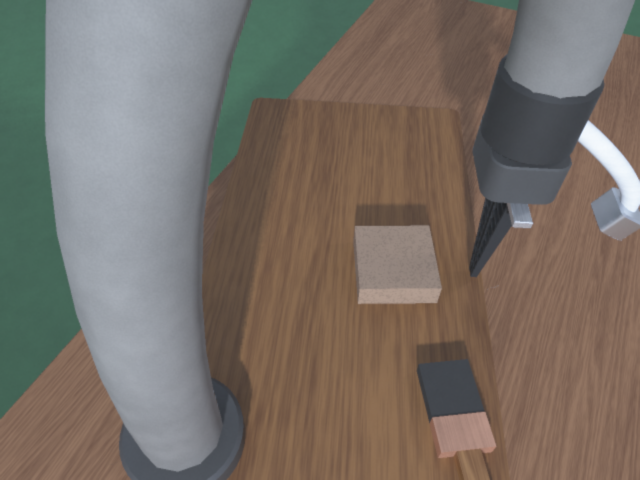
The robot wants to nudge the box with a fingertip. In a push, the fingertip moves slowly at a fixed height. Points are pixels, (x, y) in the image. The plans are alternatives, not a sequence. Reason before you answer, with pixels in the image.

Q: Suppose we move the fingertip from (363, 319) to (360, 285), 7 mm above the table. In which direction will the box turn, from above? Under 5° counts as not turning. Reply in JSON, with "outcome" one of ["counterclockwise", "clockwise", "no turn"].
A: Center of mass: (394, 263)
Looking along the push, its line passes 33 mm left of the center of mass.
Pushing on the left turns it clockwise.
Answer: {"outcome": "clockwise"}

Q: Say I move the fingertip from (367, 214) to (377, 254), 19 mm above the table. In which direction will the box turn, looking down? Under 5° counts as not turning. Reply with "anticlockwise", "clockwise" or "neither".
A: Center of mass: (394, 263)
Looking along the push, its line passes 16 mm right of the center of mass.
Pushing on the right turns it counterclockwise.
Answer: anticlockwise

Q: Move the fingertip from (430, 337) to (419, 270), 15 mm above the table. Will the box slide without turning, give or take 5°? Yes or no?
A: Center of mass: (394, 263)
Looking along the push, its line passes 22 mm right of the center of mass.
Pushing on the right turns it counterclockwise.
Answer: No

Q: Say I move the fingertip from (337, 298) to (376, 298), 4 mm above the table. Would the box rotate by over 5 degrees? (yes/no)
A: Center of mass: (394, 263)
Looking along the push, its line passes 34 mm right of the center of mass.
Pushing on the right turns it counterclockwise.
Answer: yes

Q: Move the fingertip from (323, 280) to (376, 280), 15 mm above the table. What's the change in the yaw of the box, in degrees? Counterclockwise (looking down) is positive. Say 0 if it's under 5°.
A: Center of mass: (394, 263)
Looking along the push, its line passes 22 mm right of the center of mass.
Pushing on the right turns it counterclockwise.
Answer: 11

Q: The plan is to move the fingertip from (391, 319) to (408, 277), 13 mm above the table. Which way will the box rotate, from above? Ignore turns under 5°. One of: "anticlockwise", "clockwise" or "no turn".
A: Center of mass: (394, 263)
Looking along the push, its line passes 17 mm right of the center of mass.
Pushing on the right turns it counterclockwise.
Answer: anticlockwise
